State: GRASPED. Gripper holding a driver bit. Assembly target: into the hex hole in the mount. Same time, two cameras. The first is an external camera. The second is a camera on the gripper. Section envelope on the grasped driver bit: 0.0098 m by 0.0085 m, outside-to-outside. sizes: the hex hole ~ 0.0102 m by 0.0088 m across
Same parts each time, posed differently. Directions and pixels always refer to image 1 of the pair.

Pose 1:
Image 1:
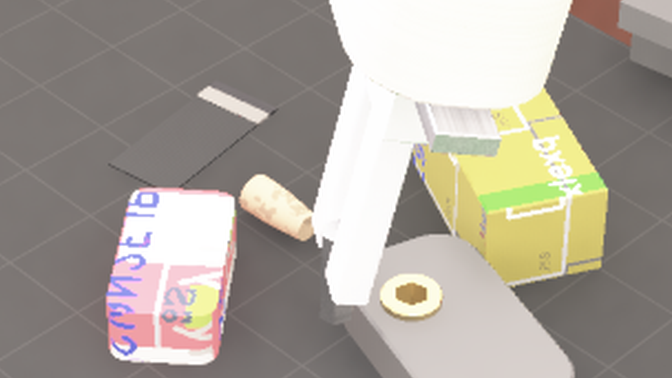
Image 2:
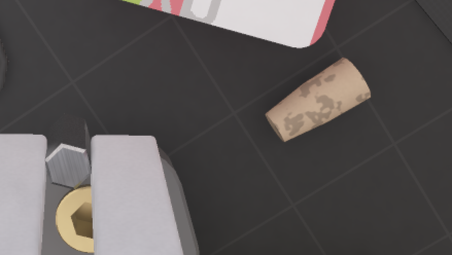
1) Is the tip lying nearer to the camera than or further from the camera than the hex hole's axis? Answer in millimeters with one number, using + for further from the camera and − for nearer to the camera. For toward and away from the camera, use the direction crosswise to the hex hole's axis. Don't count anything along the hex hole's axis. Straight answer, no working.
-9.5
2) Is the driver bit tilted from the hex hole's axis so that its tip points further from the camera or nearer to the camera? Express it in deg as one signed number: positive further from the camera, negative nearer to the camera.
0
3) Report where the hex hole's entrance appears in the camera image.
(411, 293)
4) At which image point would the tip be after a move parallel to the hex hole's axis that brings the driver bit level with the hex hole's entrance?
(336, 315)
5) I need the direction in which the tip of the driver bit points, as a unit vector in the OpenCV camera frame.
[-0.05, 0.79, 0.61]

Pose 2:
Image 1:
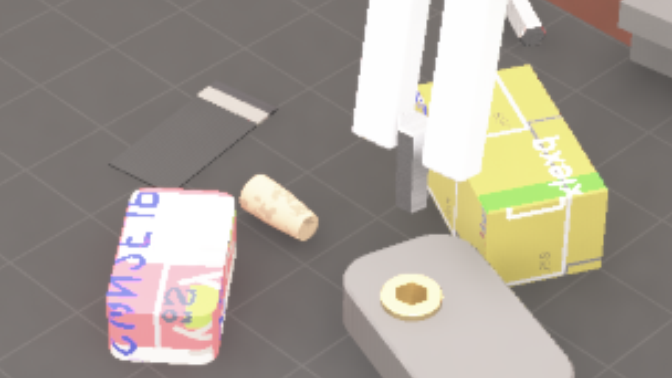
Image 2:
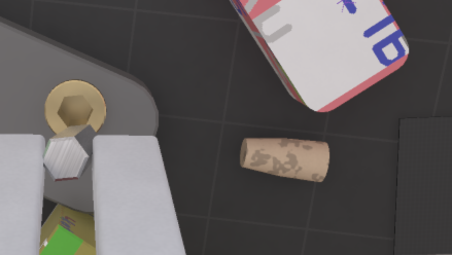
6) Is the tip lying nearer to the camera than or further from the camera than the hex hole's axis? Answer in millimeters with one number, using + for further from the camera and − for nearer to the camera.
3.7
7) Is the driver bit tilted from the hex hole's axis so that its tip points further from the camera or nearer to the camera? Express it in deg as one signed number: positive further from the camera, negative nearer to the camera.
8
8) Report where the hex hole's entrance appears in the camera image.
(411, 293)
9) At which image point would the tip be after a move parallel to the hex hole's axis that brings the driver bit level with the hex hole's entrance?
(408, 284)
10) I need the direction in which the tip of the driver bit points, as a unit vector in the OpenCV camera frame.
[-0.03, 0.69, 0.72]

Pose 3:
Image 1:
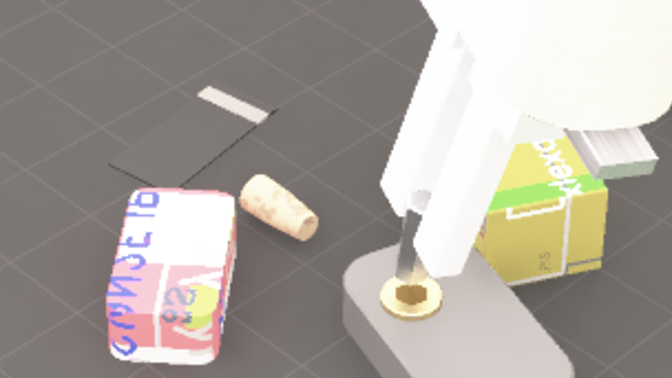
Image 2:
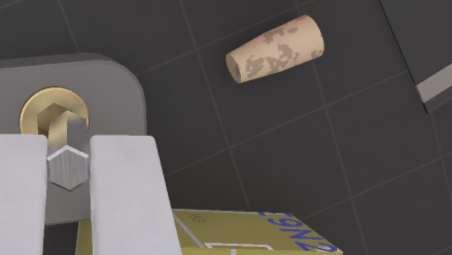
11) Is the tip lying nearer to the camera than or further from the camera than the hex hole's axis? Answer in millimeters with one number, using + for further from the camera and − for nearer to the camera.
2.5
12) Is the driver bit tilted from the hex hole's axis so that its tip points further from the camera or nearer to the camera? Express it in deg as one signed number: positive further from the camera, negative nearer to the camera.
9
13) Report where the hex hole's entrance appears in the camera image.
(411, 293)
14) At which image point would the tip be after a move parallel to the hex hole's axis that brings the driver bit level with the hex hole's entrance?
(409, 287)
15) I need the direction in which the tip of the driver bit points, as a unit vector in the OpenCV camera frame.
[-0.13, 0.68, 0.73]

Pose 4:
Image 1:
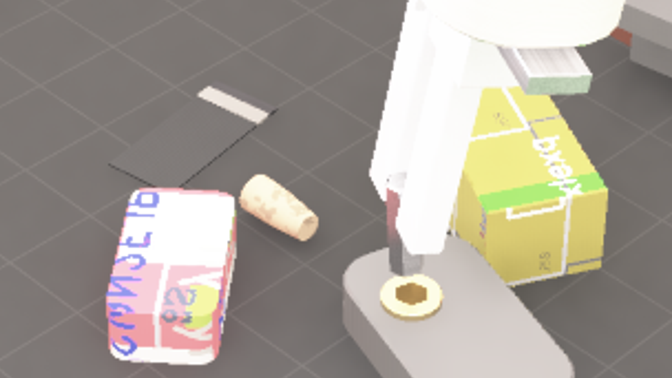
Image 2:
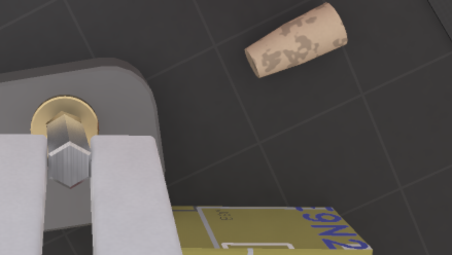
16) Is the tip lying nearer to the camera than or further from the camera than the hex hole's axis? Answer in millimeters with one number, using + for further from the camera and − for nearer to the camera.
-0.5
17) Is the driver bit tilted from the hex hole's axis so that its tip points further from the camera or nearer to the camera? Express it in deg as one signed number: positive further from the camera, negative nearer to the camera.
-1
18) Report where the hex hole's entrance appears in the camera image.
(411, 293)
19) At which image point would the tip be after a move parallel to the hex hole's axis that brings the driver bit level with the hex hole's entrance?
(406, 294)
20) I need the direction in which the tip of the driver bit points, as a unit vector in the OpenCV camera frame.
[0.03, 0.80, 0.60]
